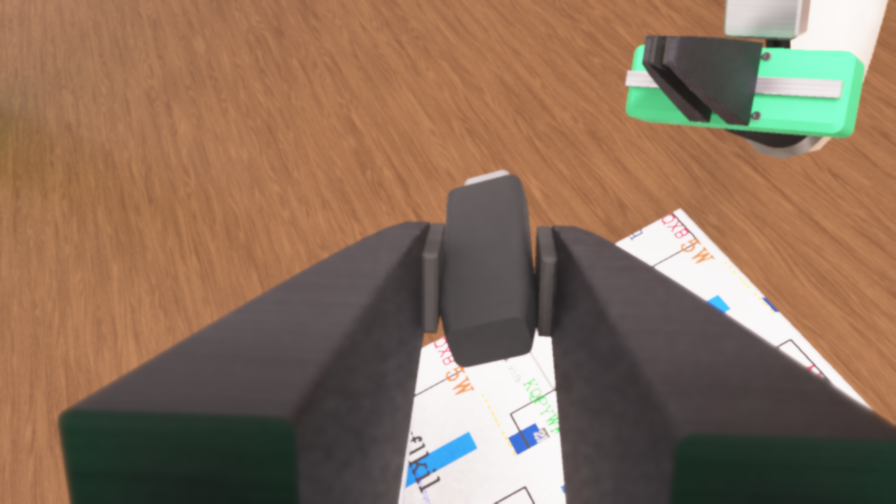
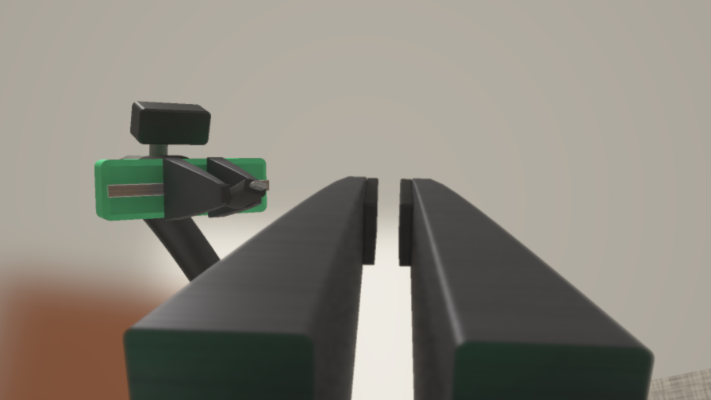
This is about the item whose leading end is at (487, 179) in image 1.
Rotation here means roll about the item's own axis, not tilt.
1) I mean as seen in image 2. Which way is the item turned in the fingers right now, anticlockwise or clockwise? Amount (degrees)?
17.4° clockwise
